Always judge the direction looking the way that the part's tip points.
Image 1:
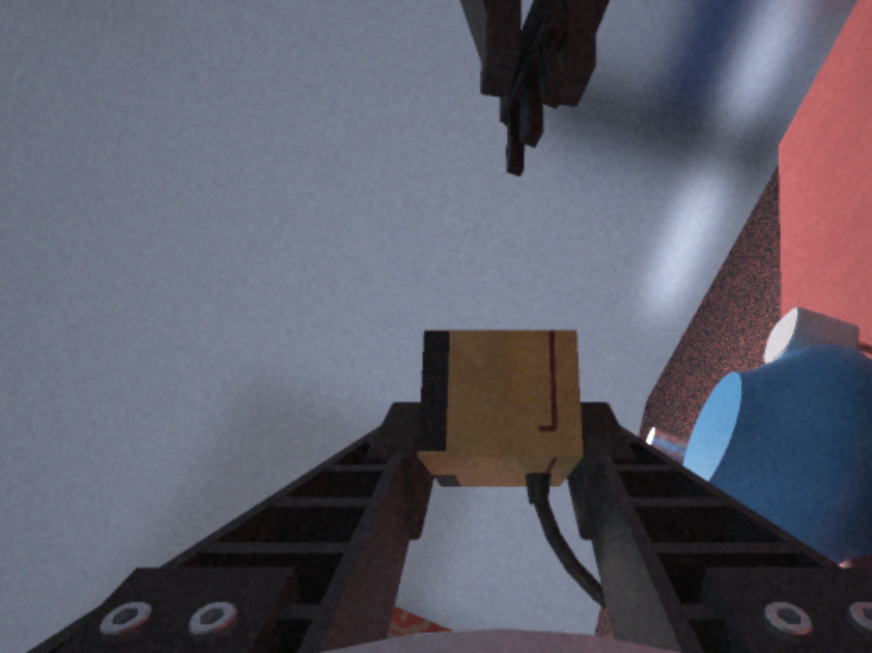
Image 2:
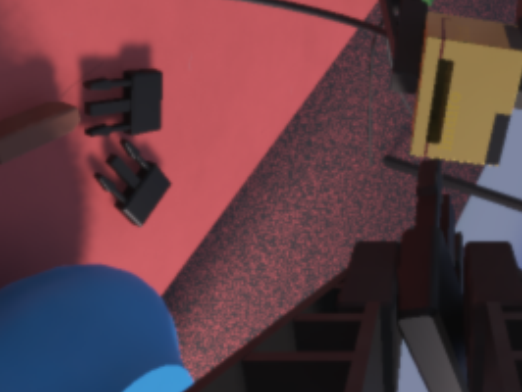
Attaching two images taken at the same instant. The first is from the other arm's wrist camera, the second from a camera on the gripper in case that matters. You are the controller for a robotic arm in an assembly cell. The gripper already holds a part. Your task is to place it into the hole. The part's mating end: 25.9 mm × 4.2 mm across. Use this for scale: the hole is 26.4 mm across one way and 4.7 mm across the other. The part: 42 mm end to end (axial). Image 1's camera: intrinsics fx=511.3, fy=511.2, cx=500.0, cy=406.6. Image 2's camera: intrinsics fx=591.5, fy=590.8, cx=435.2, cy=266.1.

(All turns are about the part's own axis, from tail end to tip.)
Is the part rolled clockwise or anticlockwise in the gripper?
Anticlockwise

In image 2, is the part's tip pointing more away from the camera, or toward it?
Away

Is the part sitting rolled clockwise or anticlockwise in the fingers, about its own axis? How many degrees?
14° anticlockwise
